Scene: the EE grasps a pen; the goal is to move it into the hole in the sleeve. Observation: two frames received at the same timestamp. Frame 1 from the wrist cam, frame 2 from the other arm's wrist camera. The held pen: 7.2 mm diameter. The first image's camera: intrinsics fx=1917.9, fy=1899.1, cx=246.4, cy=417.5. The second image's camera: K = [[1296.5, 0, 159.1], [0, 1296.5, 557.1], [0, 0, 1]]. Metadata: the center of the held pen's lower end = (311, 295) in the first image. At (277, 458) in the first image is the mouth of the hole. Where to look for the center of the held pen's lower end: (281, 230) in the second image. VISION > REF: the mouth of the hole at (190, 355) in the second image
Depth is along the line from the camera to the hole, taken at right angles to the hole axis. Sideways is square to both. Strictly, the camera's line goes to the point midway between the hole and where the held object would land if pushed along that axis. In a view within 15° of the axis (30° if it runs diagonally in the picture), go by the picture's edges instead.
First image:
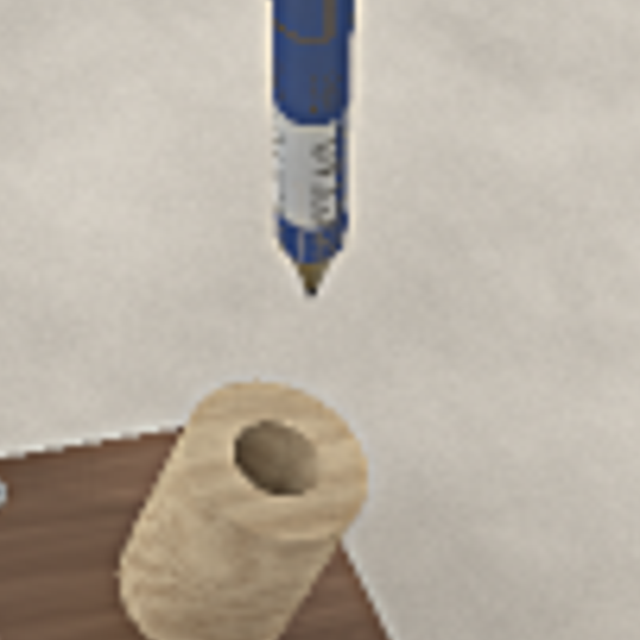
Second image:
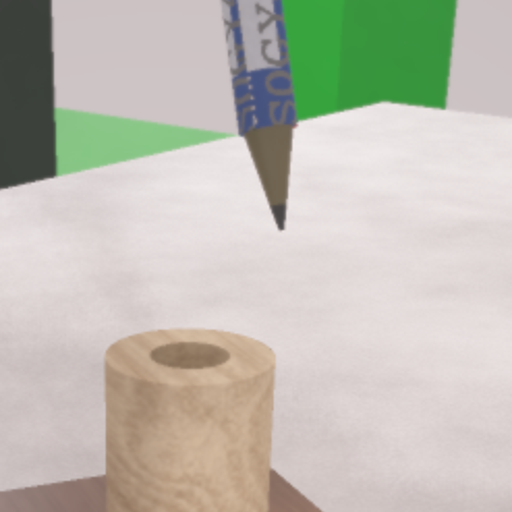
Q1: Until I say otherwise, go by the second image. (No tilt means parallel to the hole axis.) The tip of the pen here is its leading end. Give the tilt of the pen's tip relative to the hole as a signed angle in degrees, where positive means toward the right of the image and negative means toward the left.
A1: +10°
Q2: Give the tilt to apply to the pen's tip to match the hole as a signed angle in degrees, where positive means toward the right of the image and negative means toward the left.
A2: -10°
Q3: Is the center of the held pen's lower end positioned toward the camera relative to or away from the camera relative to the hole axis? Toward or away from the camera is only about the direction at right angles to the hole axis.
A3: Away
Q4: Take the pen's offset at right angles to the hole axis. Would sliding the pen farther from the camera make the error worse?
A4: Yes
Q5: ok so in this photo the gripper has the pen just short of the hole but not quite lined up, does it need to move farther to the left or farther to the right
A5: farther to the left
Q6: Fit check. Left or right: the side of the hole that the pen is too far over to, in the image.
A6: Right
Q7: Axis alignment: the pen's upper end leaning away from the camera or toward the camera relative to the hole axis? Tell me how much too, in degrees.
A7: Away, 19°
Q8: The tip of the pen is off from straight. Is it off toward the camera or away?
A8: toward
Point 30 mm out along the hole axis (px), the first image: (372, 290)
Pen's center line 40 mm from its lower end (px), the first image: (312, 62)
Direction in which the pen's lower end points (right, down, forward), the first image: [0.03, 0.47, 0.88]
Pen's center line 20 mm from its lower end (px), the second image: (259, 61)
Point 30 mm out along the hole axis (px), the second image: (194, 109)
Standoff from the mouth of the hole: 16 mm
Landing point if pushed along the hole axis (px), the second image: (275, 353)
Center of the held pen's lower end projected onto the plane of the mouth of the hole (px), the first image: (266, 380)
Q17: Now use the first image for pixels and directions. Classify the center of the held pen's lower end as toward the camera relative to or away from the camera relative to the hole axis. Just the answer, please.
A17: Away
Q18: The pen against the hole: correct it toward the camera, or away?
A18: toward the camera
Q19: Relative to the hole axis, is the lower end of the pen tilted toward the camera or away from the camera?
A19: Away
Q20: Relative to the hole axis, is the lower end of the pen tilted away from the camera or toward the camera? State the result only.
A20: Away
